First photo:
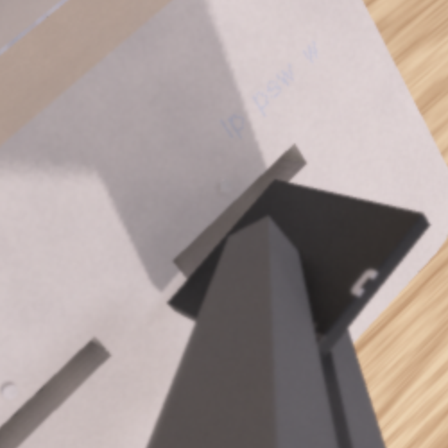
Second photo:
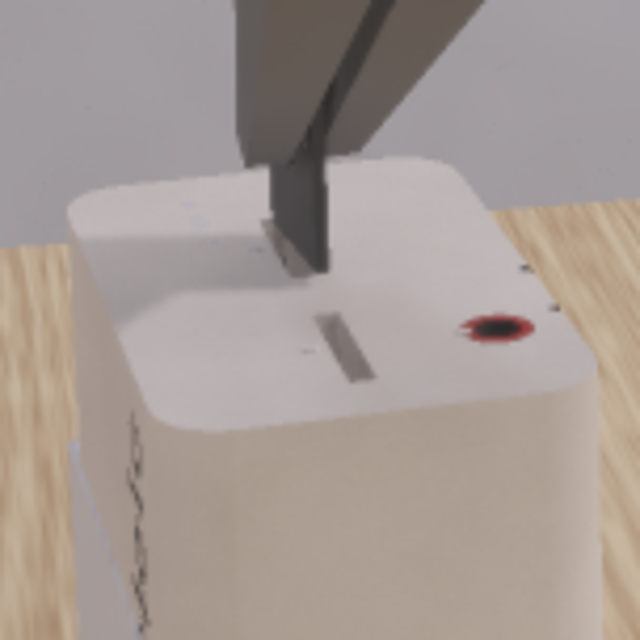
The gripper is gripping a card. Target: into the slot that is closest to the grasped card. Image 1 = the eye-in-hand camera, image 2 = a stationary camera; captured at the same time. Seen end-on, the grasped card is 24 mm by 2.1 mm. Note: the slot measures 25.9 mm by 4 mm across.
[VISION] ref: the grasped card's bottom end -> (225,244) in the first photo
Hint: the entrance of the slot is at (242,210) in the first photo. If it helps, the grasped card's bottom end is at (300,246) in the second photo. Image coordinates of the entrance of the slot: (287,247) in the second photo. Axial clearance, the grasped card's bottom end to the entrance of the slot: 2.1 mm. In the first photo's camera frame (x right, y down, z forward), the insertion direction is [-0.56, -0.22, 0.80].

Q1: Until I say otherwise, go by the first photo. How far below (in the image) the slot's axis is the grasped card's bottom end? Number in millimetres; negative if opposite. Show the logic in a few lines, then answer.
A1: Leading end at (225,244), slot at (242,210)
Gap along the axis ≈ 2.1 mm
Pushed straight in, it lands at (217,241)
Its miss has a component of 37.0 px down in the image
Scale that way ≈ 6.87 px/mm
Offset = 37.0 / 6.87 = 5.4 mm
Answer: 5.4
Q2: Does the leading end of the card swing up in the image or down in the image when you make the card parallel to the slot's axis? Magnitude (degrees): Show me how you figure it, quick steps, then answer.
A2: Leading end at (225,244)
30 mm back along its center line: (356,291)
If it were straight, that would be at (356,291)
The difference has a component of 0.0 px down in the image
At about 8.59 px/mm, that's 0.0 / 8.59 = 0.0 mm
Its rear end leans asin(0.0 / 30) = 0° that way
Answer: 0°
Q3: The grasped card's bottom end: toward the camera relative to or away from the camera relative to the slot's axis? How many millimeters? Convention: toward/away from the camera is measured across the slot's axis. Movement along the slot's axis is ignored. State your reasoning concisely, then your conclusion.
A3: The first photo: leading end at (225,244), slot at (242,210)
The second photo: leading end at (300,246), slot at (287,247)
Let g be the gap along the axis, d the offset away from the first photo's camera, and s the offset downward in the first photo
s ≈ 5.4 mm
In the first photo it looks -1.0 mm out along the axis: 0.54 g + 0.84 d - 0.03 s = -1.0
In the second photo it looks 0.0 mm out along the axis: 0.94 g + 0.24 d - 0.26 s = 0.0
Solving: g = 2.1 mm, d = -2.3 mm
Answer: Toward, 2.3 mm
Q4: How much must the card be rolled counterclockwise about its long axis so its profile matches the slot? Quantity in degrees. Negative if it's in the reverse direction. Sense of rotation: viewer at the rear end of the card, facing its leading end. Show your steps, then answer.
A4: Across its leading end, its midline runs from (170,307) to (277,183)
Matched to the slot, that would run from (166,302) to (281,188)
So it's rolled about 5° counterclockwise
Answer: -5
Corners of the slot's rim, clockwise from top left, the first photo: (172,260), (294,142), (307,163), (187,280)
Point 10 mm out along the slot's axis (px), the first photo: (280,221)
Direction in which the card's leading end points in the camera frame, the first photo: [-0.56, -0.22, 0.80]
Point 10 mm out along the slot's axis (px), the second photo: (285,184)
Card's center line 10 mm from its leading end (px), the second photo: (297,183)
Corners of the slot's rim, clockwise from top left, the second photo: (258,220), (283,217), (317,275), (290,278)
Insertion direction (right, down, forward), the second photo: [0.01, 0.97, 0.25]
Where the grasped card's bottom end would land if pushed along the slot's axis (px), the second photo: (300,260)
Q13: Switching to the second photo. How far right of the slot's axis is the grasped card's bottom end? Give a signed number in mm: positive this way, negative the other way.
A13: 1.9
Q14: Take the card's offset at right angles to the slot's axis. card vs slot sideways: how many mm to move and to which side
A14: 1.9 mm, left
